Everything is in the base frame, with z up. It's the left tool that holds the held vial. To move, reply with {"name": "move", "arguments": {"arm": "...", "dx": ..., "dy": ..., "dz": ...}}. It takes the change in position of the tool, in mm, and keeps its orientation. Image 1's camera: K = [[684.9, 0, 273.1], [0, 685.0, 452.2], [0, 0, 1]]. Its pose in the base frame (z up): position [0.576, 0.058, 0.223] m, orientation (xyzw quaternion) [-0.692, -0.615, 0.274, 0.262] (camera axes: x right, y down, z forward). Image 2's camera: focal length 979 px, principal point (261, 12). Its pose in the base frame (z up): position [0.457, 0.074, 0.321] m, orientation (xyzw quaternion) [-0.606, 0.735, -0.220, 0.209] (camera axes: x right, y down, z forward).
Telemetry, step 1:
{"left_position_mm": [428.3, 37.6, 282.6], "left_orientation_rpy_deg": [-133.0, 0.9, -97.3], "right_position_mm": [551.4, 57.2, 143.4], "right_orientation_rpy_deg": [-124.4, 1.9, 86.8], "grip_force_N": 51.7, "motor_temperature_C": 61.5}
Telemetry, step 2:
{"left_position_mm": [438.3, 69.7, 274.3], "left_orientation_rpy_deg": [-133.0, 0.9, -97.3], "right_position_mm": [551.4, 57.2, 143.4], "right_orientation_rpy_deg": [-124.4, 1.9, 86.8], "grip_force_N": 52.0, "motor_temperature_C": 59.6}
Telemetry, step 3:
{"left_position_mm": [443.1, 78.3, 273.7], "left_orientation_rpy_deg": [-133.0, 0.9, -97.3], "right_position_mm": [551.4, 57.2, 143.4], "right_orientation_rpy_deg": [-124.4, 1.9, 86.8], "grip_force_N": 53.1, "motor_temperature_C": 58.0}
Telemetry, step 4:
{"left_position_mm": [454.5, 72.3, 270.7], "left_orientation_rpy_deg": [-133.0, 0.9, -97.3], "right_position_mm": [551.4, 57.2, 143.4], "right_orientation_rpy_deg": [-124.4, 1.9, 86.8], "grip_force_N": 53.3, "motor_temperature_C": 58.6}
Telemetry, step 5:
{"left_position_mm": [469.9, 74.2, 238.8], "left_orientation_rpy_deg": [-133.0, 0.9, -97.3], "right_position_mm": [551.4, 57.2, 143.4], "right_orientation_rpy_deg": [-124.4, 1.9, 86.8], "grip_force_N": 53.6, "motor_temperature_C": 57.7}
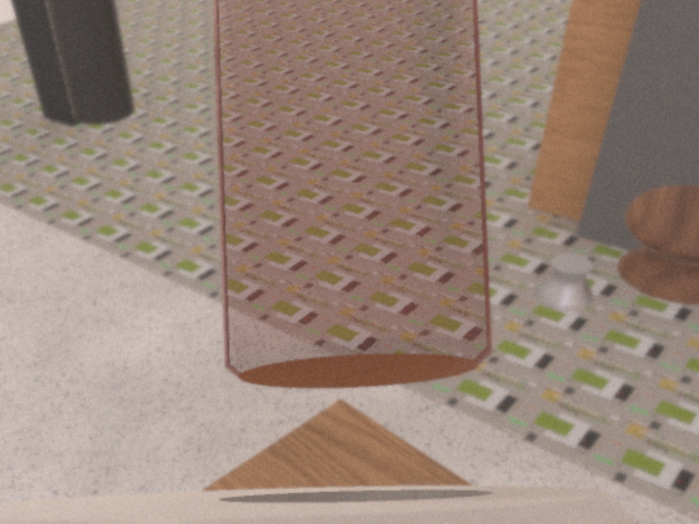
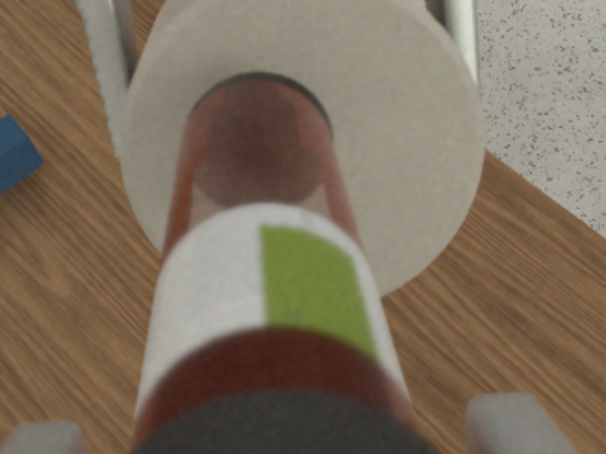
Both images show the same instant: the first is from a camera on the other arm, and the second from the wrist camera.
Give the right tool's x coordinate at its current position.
551.4
